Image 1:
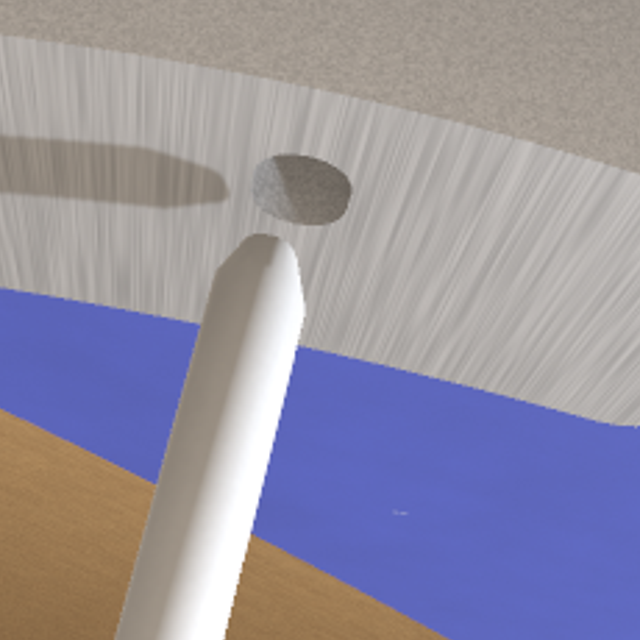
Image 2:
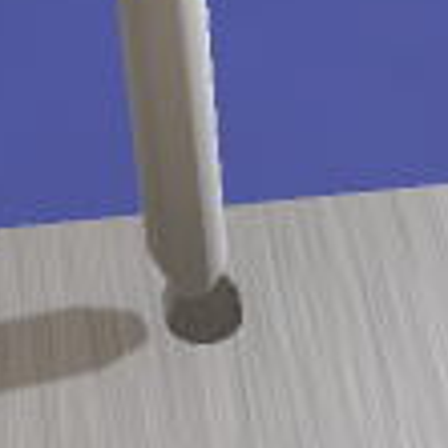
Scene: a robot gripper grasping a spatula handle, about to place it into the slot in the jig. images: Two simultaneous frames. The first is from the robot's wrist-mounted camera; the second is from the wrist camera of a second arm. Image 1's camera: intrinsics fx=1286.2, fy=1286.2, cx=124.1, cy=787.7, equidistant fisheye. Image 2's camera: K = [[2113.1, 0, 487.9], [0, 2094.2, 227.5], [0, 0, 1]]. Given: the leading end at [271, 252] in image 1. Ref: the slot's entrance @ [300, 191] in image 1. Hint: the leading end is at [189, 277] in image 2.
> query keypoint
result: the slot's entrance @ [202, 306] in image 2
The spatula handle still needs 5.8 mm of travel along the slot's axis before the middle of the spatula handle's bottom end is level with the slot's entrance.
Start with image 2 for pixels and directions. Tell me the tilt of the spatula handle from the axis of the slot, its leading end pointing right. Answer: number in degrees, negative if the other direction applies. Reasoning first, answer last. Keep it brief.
Leading end at [189, 277]
30 mm back along its center line: [167, 58]
If it were straight, that would be at [180, 56]
The difference has a component of 13.5 px left
At about 11.12 px/mm, that's 13.5 / 11.12 = 1.2 mm
Its back end leans asin(1.2 / 30) = 2° that way, so its leading end points right
So: 2

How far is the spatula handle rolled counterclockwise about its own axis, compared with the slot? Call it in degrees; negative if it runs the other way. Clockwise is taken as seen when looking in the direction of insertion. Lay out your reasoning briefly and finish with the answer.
Across its leading end, its midline runs from [171, 285] to [207, 270]
Matched to the slot, that would run from [169, 280] to [209, 275]
So it's rolled about 20° counterclockwise
So: 20

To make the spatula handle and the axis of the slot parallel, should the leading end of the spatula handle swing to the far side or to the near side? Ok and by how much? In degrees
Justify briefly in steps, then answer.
If it were straight, the spatula handle would be seen about 43° from end-on
It's seen about 42° from end-on
Its back end leans 43 - 42 = 1° to the near side, so its leading end points to the far side
So: near side, 1°

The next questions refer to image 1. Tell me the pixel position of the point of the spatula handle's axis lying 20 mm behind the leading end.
[213, 473]

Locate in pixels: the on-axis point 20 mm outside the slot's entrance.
[256, 405]

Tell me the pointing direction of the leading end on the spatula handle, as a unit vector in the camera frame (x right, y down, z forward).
[0.25, -0.96, 0.09]

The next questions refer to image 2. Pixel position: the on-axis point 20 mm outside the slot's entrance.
[197, 169]

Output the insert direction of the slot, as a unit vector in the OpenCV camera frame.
[-0.08, 0.69, 0.72]

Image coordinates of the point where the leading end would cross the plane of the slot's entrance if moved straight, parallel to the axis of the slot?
[190, 315]

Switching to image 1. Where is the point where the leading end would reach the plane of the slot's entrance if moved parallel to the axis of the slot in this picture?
[283, 194]
